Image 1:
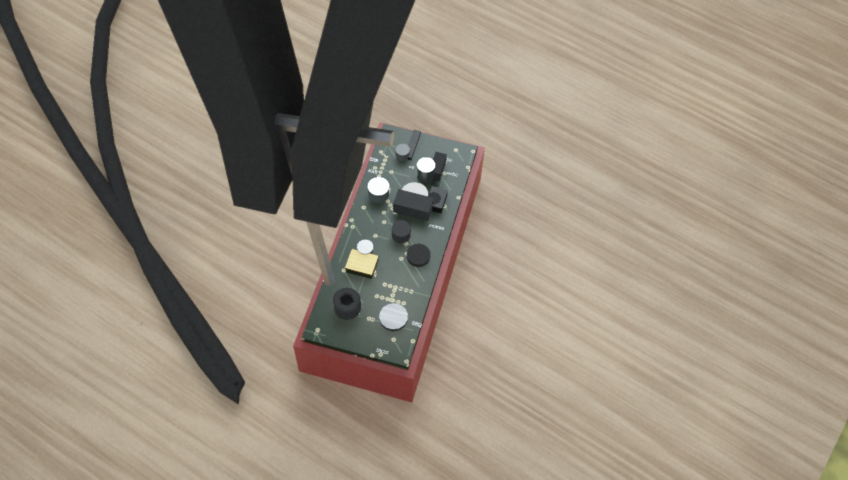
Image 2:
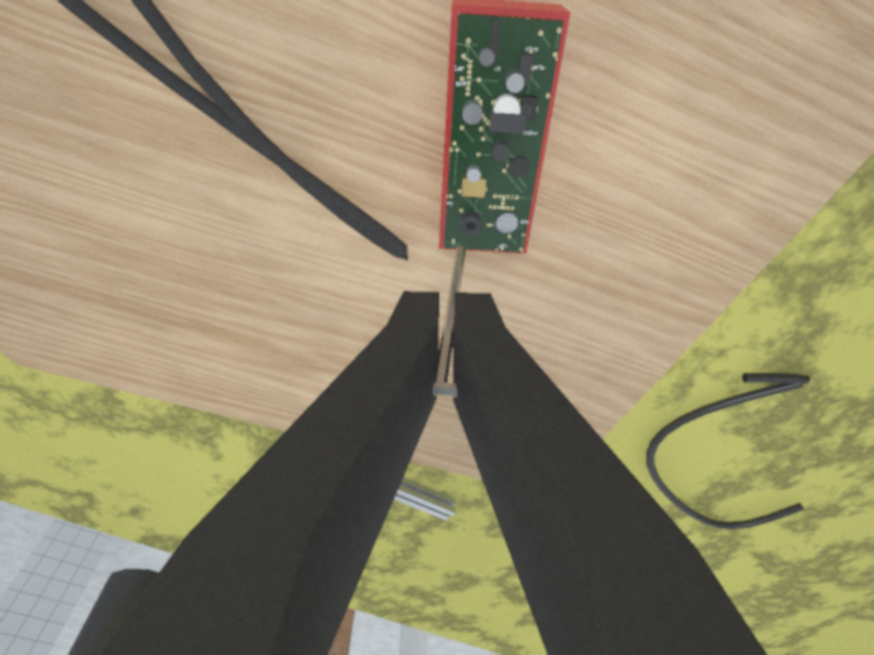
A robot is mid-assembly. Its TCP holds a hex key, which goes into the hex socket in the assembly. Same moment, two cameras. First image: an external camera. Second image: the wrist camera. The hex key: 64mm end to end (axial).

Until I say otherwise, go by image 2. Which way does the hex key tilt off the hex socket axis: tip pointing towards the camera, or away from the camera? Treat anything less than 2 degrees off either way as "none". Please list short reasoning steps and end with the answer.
Tip at (461, 249)
50 mm back along its center line: (445, 351)
If it were straight, that would be at (463, 352)
The difference has a component of 1.2 px towards the camera
At about 3.0 px/mm, that's 1.2 / 3.0 = 0.4 mm
Its back end leans asin(0.4 / 50) = 0° that way
Answer: none
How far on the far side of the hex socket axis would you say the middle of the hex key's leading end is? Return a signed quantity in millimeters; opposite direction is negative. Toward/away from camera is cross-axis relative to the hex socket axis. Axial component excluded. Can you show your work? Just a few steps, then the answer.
Image 2: tip at (461, 249), hex socket at (470, 226)
Image 1: tip at (329, 280), hex socket at (346, 299)
Let g be the gap along the axis, d the offset away from image 2's camera, and s the offset to the right in image 2
s ≈ -3.4 mm
In image 2 it looks 7.0 mm out along the axis: 0.47 g + 0.88 d + 0.02 s = 7.0
In image 1 it looks 5.1 mm out along the axis: 0.46 g - 0.85 d - 0.26 s = 5.1
Solving: g = 12.1 mm, d = 1.6 mm
Answer: 1.6
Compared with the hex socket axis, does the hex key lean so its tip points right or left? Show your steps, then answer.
Tip at (461, 249)
50 mm back along its center line: (445, 351)
If it were straight, that would be at (463, 352)
The difference has a component of 17.6 px left
At about 4.04 px/mm, that's 17.6 / 4.04 = 4.4 mm
Its back end leans asin(4.4 / 50) = 5° that way, so its tip points right
Answer: right
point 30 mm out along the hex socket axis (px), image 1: (340, 240)
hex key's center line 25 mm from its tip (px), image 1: (313, 226)
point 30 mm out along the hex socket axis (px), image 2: (473, 275)
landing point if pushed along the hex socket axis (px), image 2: (461, 231)
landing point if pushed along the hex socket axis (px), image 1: (332, 302)
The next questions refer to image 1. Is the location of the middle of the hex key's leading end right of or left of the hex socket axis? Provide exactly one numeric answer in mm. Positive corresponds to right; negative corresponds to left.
-3.7
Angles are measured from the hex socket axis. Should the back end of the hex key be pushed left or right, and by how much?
Right, 5°
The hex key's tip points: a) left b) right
b
